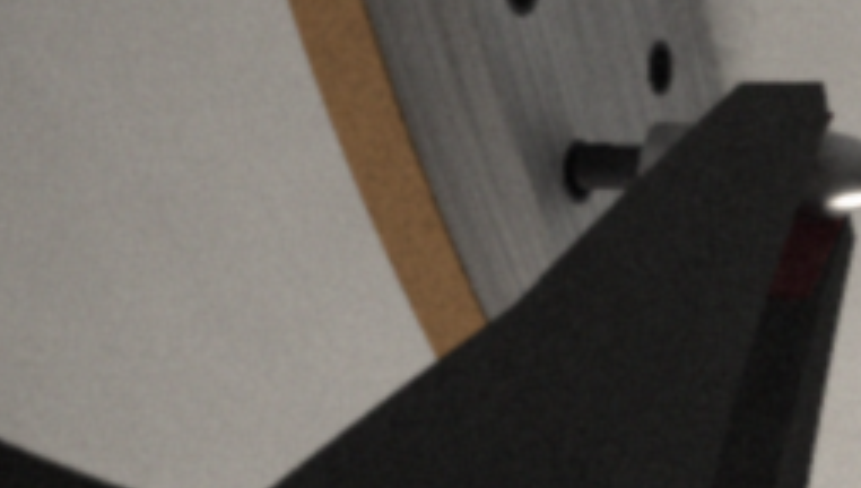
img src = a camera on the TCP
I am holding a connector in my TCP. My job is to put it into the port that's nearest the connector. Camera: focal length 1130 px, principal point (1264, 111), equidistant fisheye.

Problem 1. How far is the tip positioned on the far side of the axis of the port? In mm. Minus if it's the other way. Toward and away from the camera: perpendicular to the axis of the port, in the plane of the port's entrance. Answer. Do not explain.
0
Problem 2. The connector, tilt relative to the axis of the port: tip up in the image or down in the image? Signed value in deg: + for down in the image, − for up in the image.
-0.5
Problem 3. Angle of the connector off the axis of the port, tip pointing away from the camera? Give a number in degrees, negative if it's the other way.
-2.7
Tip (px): (580, 165)
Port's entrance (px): (579, 172)
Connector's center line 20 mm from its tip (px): (728, 170)
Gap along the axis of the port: 0 mm
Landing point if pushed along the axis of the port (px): (578, 165)
